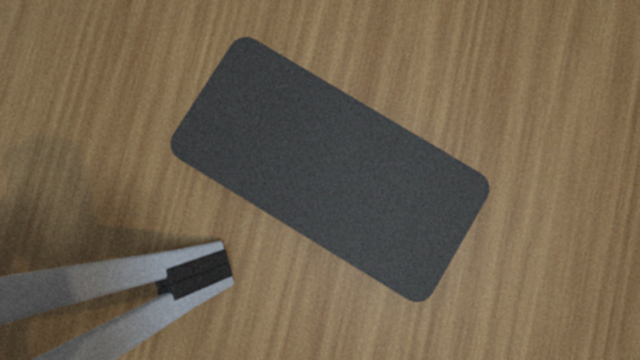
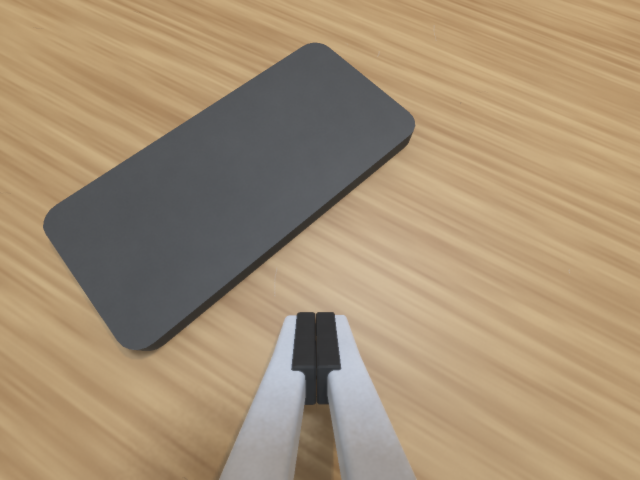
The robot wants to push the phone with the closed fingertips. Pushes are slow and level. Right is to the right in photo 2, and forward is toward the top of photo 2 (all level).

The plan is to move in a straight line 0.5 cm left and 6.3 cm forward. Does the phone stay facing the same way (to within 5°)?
No.

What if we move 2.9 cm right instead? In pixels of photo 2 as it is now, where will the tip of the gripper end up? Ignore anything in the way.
(395, 327)
